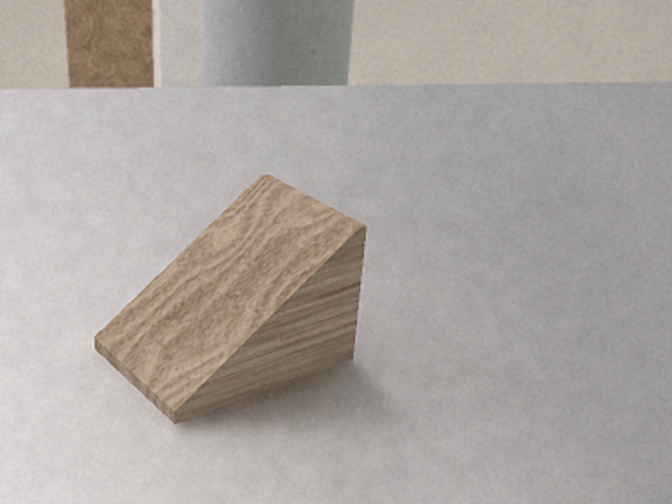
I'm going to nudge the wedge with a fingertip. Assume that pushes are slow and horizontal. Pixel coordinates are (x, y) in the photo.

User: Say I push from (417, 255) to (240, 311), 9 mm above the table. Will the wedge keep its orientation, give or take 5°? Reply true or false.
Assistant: true

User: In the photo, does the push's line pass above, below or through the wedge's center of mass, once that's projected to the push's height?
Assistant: Through it

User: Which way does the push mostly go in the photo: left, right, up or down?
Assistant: left
